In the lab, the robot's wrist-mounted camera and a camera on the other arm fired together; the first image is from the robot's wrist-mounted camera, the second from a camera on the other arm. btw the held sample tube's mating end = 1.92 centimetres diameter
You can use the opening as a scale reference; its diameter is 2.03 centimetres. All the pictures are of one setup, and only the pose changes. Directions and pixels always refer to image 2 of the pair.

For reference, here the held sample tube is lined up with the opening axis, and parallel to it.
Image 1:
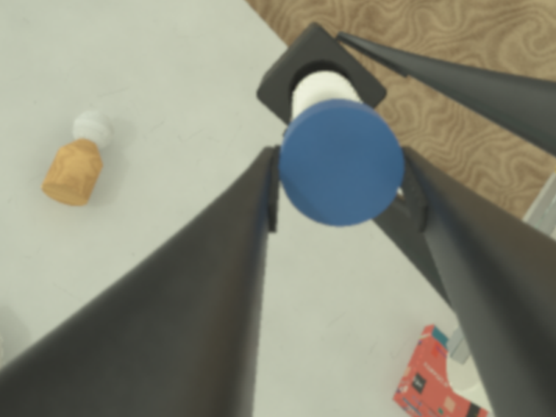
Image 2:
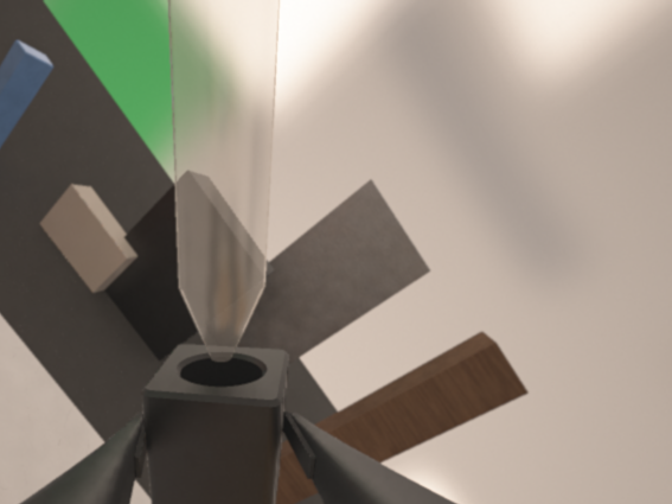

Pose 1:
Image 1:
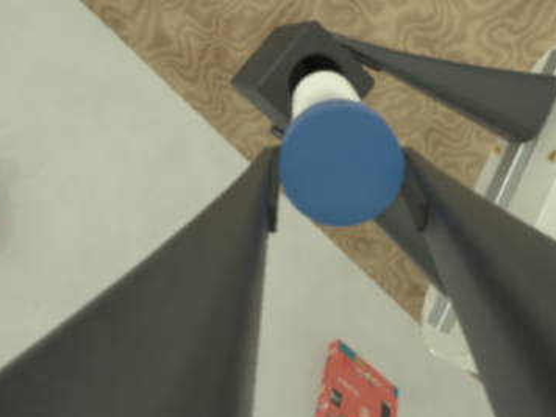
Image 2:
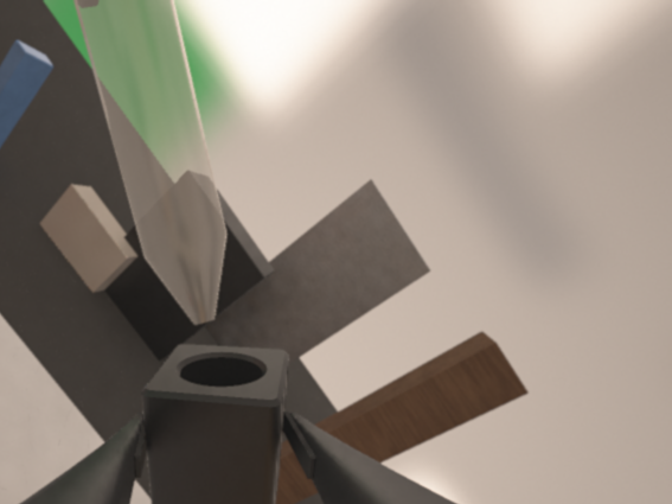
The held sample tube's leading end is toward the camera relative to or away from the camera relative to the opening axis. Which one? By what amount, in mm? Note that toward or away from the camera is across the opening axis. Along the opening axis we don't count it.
1.3 mm away
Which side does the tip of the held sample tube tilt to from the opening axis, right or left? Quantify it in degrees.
14.0° right
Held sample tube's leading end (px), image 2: (204,321)
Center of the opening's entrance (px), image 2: (221,367)

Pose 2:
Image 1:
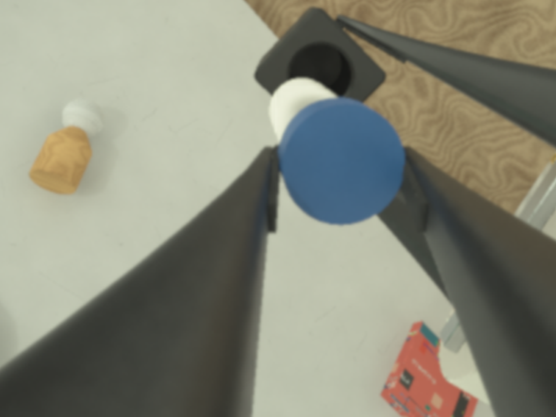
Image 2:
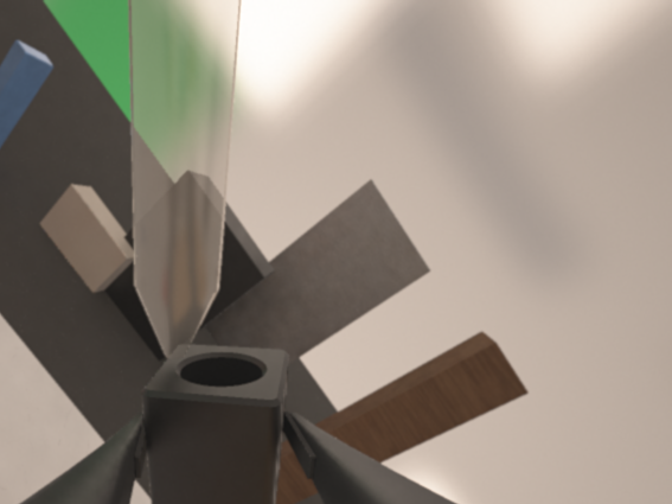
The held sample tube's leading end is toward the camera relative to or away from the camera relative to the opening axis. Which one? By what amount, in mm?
2.9 mm away
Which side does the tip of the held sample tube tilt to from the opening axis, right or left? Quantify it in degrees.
4.2° left
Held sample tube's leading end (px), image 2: (174,355)
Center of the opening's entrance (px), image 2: (221,367)

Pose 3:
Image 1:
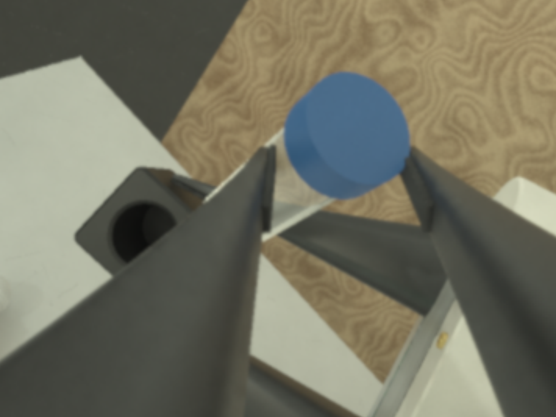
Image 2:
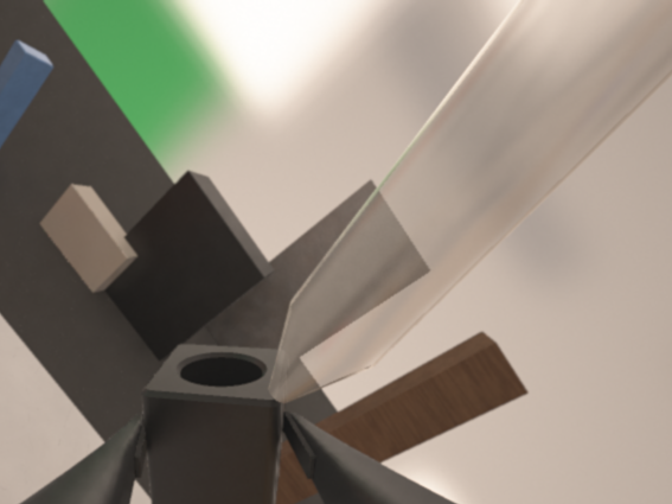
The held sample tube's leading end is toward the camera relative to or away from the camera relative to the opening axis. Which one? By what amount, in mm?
17.1 mm toward
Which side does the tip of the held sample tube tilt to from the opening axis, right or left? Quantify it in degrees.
30.9° left
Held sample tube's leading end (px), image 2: (278,394)
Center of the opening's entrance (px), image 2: (221,367)

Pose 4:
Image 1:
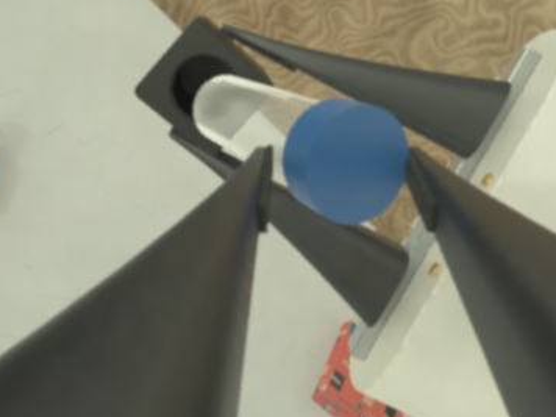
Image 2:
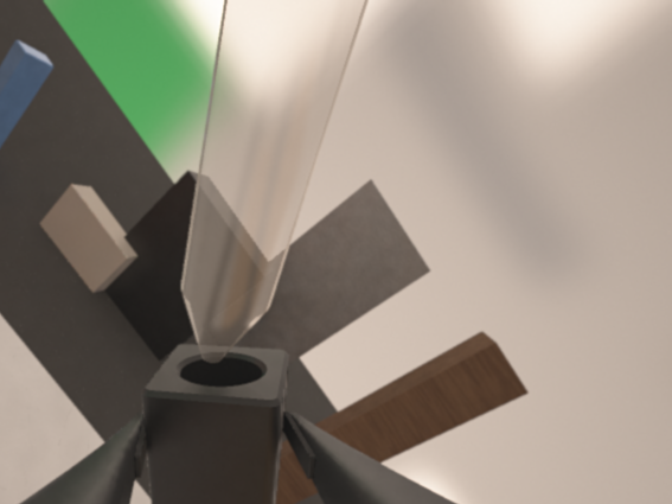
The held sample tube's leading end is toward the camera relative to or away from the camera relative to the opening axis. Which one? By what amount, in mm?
1.5 mm toward
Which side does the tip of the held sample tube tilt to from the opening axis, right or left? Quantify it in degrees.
10.9° left
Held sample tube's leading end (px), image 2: (211,356)
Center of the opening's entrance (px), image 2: (221,367)
